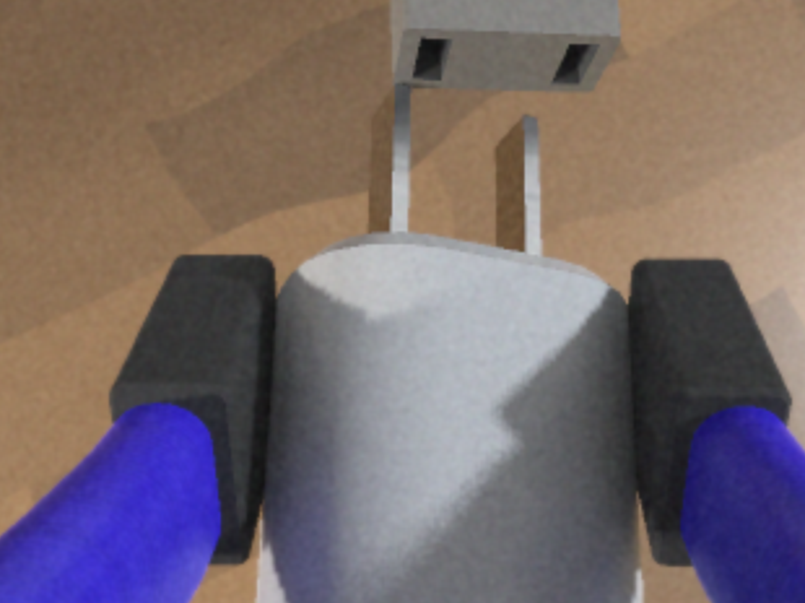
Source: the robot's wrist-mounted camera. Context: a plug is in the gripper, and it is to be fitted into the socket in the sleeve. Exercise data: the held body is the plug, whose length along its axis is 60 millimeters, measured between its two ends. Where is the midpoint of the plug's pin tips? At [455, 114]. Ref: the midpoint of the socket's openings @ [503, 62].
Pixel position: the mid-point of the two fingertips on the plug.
[453, 337]

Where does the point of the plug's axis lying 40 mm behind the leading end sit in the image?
[452, 540]

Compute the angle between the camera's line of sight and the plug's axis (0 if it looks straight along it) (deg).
58°

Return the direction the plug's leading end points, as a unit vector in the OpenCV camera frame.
[0.00, -0.93, 0.36]

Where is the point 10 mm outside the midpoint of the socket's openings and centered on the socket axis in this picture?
[510, 169]

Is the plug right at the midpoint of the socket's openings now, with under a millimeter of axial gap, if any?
yes

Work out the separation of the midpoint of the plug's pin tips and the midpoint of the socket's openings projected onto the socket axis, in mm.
1.0 mm

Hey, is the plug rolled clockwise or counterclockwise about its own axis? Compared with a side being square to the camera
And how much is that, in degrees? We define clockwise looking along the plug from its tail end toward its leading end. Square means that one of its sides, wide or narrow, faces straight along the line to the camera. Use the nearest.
clockwise, 23°

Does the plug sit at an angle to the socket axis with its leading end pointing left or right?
right

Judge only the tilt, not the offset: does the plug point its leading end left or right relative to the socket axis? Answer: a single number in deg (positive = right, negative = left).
2

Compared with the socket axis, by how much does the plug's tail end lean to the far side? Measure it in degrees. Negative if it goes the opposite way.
-7

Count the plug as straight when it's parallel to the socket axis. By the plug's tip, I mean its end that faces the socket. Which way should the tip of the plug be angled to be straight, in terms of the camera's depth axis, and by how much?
Toward the camera, 7°

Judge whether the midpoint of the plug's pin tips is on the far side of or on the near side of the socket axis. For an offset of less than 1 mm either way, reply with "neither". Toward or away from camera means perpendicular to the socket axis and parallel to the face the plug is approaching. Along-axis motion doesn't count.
far side

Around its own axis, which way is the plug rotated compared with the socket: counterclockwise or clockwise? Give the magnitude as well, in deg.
clockwise, 15°

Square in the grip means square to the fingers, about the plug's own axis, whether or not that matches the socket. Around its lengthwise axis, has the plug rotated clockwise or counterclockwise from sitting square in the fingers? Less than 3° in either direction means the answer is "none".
clockwise

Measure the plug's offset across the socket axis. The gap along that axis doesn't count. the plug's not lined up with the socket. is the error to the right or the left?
to the left

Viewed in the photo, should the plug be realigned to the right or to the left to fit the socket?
Right
